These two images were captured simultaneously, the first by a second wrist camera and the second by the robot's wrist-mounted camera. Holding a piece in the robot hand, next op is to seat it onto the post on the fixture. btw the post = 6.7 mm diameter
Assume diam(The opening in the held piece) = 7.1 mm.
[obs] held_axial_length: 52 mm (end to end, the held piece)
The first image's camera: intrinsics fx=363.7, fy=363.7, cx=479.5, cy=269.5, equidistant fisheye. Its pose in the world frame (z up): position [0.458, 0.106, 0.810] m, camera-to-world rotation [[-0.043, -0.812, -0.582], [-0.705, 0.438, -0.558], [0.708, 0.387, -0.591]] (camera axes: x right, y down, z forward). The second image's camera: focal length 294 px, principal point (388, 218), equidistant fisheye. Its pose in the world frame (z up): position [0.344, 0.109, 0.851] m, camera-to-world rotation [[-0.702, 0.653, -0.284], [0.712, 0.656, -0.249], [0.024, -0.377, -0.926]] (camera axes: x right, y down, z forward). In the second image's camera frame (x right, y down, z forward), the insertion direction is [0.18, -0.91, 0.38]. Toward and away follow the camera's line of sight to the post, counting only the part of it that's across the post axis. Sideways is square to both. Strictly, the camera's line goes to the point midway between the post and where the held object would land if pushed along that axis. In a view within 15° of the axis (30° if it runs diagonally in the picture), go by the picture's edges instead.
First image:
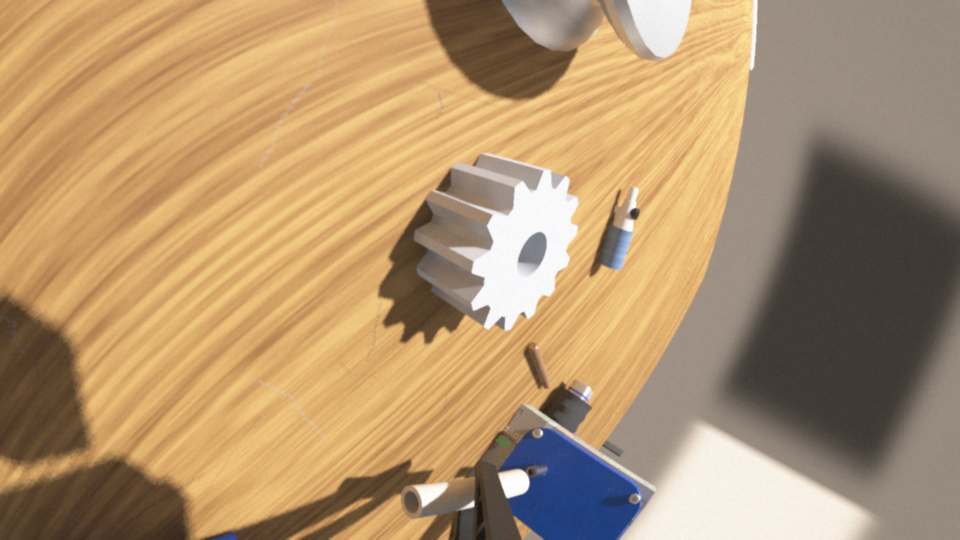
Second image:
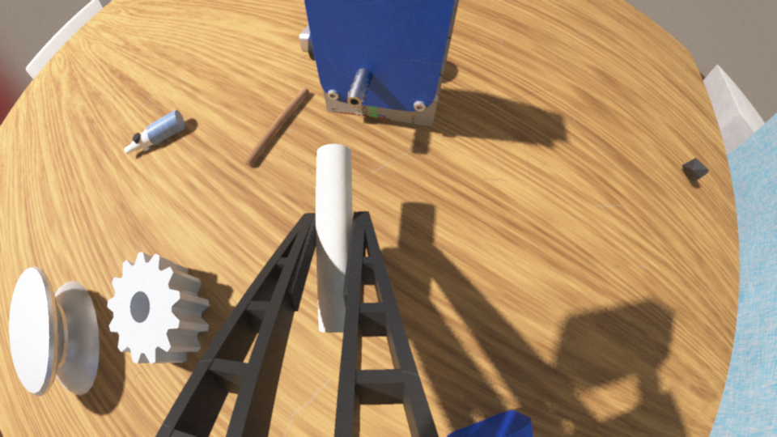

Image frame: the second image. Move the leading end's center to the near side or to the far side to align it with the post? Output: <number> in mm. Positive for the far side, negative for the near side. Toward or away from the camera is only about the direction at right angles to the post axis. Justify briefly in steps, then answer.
The second image: leading end at (334, 151), post at (354, 102)
The first image: leading end at (518, 481), post at (531, 471)
Let g be the gap along the axis, d the offset away from the second image's camera, and s the offset to the right in the second image
s ≈ -0.9 mm
In the second image it looks 16.0 mm out along the axis: 0.74 g + 0.67 d = 16.0
In the first image it looks 2.7 mm across the axis (down is positive): -0.93 d + 0.37 s = 2.7
Solving: g = 24.6 mm, d = -3.3 mm
So: 3.3
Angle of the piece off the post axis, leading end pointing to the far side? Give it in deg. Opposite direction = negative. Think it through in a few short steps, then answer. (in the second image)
If it were straight, the piece would be seen about 58° from end-on
It's seen about 65° from end-on
Its rear end leans 65 - 58 = 7° to the far side, so its leading end points to the near side
So: -7
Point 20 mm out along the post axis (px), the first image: (516, 475)
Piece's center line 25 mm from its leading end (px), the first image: (474, 491)
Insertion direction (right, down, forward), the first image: [0.43, 0.43, 0.80]
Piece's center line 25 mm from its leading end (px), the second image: (334, 233)
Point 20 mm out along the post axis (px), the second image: (339, 145)
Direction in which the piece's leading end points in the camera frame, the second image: [-0.05, -0.98, 0.20]
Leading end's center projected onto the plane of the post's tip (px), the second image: (354, 95)
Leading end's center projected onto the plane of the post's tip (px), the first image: (536, 476)
